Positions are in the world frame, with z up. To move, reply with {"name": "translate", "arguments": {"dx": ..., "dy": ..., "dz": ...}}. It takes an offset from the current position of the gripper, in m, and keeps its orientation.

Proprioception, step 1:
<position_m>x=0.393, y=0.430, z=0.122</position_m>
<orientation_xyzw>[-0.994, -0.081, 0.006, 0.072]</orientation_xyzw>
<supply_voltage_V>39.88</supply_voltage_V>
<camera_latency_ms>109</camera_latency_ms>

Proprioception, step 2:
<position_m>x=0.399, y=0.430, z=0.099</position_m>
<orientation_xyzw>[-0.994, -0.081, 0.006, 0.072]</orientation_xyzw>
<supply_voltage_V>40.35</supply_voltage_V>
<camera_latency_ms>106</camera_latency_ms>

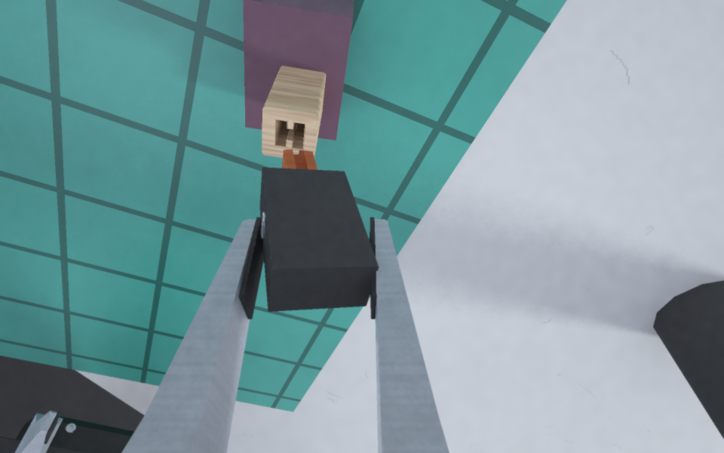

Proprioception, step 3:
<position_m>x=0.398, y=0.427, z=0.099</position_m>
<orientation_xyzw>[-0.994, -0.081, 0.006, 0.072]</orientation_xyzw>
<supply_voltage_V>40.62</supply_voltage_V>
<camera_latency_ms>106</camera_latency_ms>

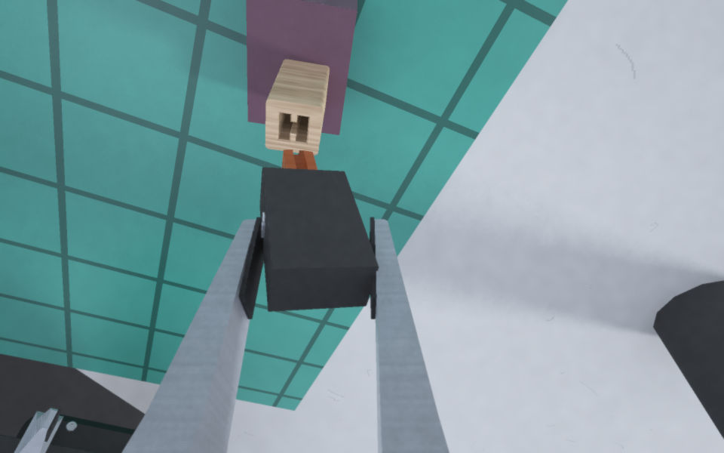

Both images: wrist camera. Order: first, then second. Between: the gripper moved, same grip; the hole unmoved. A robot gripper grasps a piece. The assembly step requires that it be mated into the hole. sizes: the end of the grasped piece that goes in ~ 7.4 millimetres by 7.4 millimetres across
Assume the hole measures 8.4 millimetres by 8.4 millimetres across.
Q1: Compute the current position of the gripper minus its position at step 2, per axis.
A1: x=-0.001, y=-0.003, z=0.000

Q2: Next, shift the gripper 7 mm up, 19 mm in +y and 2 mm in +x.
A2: {"name": "translate", "arguments": {"dx": 0.002, "dy": 0.019, "dz": 0.007}}

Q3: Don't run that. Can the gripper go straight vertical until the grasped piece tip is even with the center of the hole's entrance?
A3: {"name": "translate", "arguments": {"dx": 0.000, "dy": 0.000, "dz": -0.015}}
